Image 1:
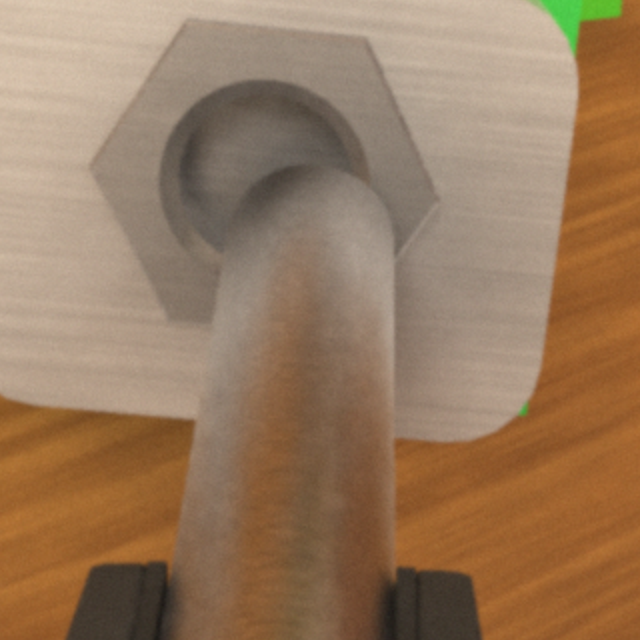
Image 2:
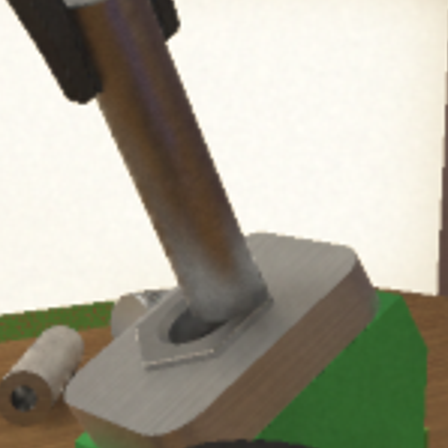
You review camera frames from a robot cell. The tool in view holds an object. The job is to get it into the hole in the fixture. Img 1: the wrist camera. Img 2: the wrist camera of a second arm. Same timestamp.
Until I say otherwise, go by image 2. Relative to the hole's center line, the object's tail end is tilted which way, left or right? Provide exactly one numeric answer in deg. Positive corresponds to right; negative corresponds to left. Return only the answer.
5
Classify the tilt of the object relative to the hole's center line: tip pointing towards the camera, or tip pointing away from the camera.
away
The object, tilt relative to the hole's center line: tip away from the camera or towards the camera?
away
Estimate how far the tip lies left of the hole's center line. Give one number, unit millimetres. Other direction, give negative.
-7
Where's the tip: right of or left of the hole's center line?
right
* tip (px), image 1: [310, 241]
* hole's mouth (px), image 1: [264, 186]
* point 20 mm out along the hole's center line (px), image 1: [254, 229]
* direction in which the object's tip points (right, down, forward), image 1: [-0.01, -0.56, 0.83]
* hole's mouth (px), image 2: [200, 312]
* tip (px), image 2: [226, 295]
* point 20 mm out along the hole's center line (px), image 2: [163, 248]
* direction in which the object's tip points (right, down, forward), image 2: [0.27, 0.77, 0.58]
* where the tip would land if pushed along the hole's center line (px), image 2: [229, 301]
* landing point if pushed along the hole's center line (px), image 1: [311, 237]
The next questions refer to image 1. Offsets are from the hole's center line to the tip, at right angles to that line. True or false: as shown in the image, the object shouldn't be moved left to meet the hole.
False
